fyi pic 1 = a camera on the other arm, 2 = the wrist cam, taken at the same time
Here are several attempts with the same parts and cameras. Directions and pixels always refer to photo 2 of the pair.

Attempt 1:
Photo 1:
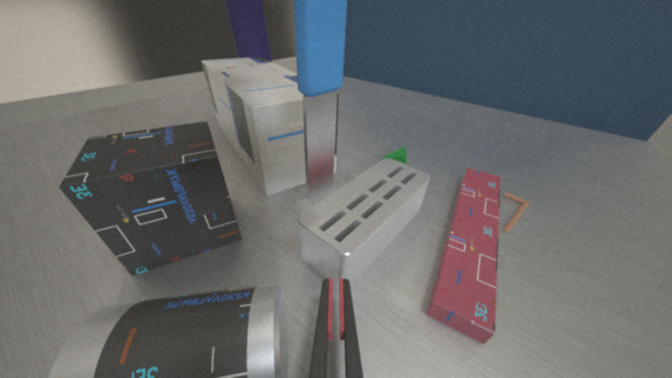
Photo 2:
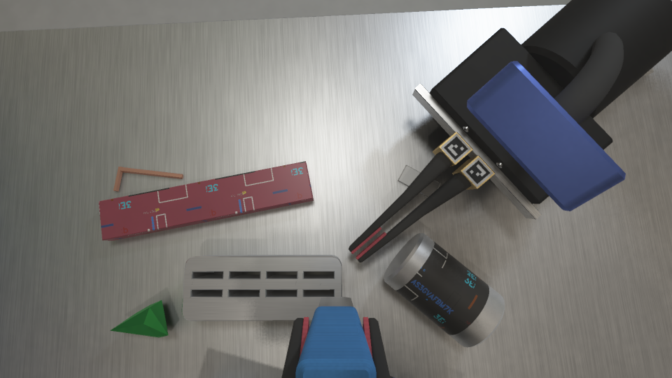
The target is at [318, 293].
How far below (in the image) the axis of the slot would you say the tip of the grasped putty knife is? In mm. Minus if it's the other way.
-0.5

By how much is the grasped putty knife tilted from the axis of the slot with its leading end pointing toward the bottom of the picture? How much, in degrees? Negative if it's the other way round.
0

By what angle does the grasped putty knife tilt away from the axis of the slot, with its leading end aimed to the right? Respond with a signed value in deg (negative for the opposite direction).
1

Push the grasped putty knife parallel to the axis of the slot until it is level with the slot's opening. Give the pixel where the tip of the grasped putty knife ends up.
[335, 292]

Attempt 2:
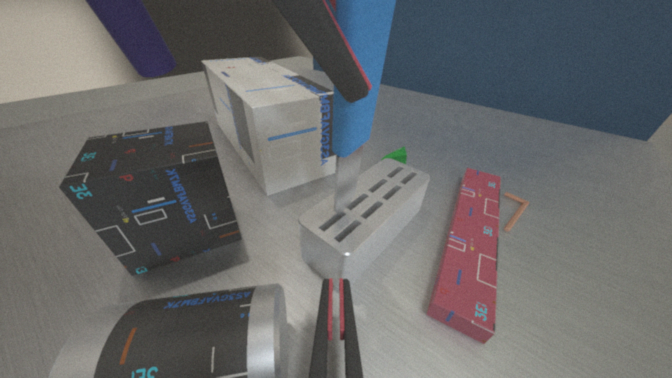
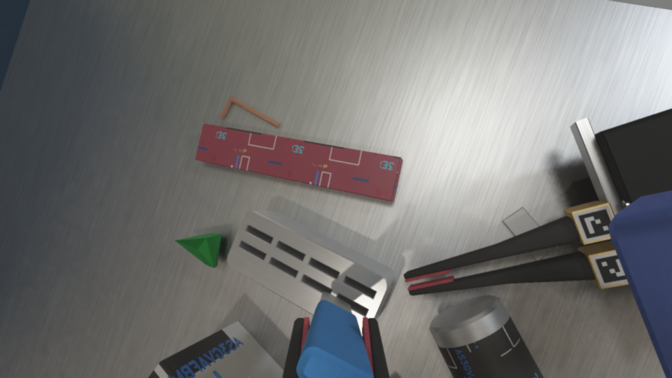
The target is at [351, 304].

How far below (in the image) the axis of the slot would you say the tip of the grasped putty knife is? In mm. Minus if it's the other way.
-4.5

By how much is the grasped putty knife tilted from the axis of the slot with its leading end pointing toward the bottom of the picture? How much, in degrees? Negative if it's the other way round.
5

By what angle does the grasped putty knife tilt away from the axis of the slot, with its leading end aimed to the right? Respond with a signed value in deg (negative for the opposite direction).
-16

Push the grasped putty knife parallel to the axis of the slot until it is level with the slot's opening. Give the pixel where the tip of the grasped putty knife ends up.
[337, 296]
